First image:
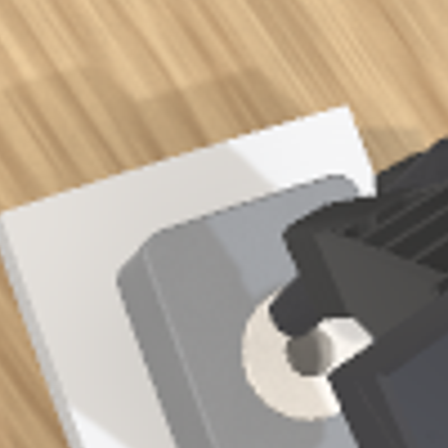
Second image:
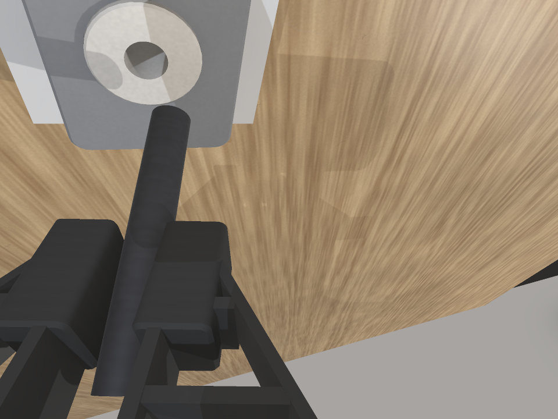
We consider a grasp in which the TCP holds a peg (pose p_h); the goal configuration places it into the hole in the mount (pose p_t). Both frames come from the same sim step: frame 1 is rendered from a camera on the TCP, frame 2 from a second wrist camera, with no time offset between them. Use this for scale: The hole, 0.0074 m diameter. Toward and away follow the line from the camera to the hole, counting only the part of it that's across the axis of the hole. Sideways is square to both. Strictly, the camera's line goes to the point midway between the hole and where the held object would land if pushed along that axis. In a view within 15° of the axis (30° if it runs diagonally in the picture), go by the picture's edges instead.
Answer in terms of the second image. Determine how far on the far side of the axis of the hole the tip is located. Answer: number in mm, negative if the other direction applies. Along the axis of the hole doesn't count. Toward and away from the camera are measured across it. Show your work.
The second image: tip at [171, 118], hole at [146, 61]
The first image: tip at [292, 314], hole at [310, 351]
Let g be the gap along the axis, d the offset away from the second image's camera, and s the offset to the right in the second image
s ≈ 3.2 mm
In the second image it looks 9.4 mm out along the axis: 0.54 g + 0.84 d - 0.03 s = 9.4
In the first image it looks -5.6 mm across the axis (down is positive): -1.0 d + 0.04 s = -5.6
Solving: g = 8.7 mm, d = 5.7 mm
So: 5.7
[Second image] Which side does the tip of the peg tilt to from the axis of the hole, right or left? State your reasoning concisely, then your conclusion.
Tip at [171, 118]
30 mm back along its center line: [141, 282]
If it were straight, that would be at [190, 266]
The difference has a component of 52.3 px left
At about 7.52 px/mm, that's 52.3 / 7.52 = 7.0 mm
Its back end leans asin(7.0 / 30) = 13° that way, so its tip points right
So: Right
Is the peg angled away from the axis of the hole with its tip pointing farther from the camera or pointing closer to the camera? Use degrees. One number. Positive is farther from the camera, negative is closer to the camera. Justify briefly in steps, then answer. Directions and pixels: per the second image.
If it were straight, the peg would be seen about 41° from end-on
It's seen about 52° from end-on
Its back end leans 52 - 41 = 11° farther from the camera, so its tip points closer to the camera
So: -11
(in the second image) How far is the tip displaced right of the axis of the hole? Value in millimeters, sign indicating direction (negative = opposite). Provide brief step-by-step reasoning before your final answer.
Tip at [171, 118], hole at [146, 61]
Gap along the axis ≈ 8.6 mm
Pushed straight in, it lands at [167, 88]
Its miss has a component of 18.0 px right
Scale that way ≈ 5.62 px/mm
Offset = 18.0 / 5.62 = 3.2 mm
So: 3.2
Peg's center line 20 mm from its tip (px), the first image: [357, 254]
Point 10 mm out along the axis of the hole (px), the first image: [331, 343]
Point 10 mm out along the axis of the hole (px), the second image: [149, 97]
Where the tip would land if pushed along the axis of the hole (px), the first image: [275, 322]
